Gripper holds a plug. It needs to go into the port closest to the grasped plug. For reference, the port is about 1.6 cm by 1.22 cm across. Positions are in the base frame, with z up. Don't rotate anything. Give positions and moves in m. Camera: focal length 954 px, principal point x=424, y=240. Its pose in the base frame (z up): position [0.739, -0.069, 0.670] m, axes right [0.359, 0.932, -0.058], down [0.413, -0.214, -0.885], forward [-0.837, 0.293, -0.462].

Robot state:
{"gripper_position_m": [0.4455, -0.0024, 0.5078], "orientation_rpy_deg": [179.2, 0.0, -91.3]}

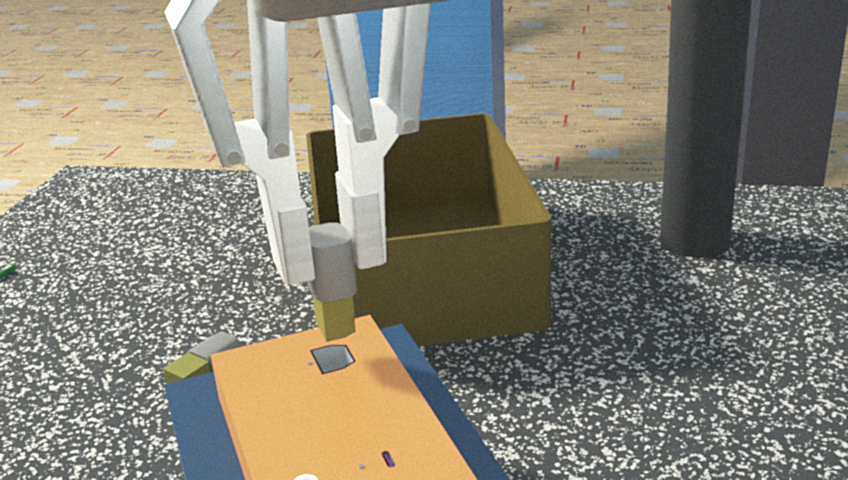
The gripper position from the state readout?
[0.4455, -0.0024, 0.5078]
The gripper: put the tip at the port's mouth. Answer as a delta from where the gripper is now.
[0.0004, -0.0025, -0.0120]
